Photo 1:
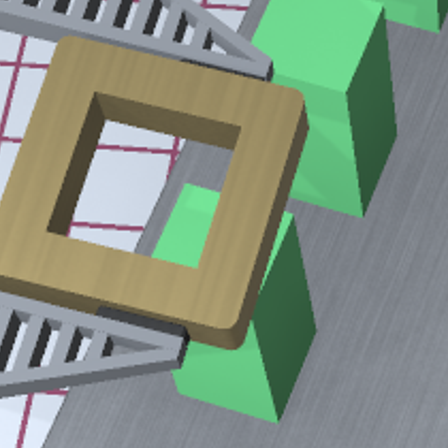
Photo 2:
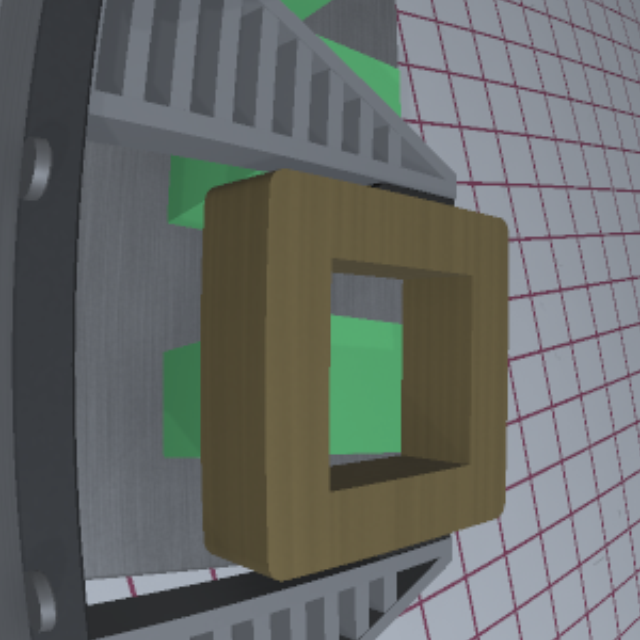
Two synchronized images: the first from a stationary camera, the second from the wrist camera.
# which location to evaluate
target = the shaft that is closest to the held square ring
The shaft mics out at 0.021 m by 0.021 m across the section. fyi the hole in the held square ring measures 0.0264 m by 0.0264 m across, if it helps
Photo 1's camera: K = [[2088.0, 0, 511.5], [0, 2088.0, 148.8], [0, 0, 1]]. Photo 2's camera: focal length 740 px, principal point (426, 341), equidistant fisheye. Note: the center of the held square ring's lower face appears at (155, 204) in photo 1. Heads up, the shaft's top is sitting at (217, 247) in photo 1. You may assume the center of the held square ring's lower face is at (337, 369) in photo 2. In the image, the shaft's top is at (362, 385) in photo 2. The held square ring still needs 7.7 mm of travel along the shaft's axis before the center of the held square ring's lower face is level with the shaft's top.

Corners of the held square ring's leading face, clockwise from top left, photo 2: (203, 184), (441, 227), (438, 504), (203, 557)
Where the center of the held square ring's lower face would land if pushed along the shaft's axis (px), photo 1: (161, 225)
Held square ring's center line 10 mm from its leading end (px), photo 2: (390, 372)
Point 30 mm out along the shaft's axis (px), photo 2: (517, 363)
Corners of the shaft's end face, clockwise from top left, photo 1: (185, 182), (293, 214), (250, 314), (139, 281)
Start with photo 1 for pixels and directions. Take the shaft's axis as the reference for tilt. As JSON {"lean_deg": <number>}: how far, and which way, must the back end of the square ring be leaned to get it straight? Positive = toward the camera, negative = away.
{"lean_deg": -9}
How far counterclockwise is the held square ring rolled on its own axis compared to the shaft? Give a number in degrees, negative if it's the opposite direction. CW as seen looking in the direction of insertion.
+4
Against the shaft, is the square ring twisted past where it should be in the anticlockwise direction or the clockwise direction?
anticlockwise
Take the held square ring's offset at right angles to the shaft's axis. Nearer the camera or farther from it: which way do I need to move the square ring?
Nearer the camera.
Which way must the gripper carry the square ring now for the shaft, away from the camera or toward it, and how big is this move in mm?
Toward the camera, 7.5 mm.
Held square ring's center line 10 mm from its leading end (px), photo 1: (147, 184)
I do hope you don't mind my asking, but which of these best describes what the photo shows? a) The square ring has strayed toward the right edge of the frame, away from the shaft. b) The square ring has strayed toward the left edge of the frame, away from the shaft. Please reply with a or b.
b
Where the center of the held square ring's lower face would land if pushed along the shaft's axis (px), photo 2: (303, 375)
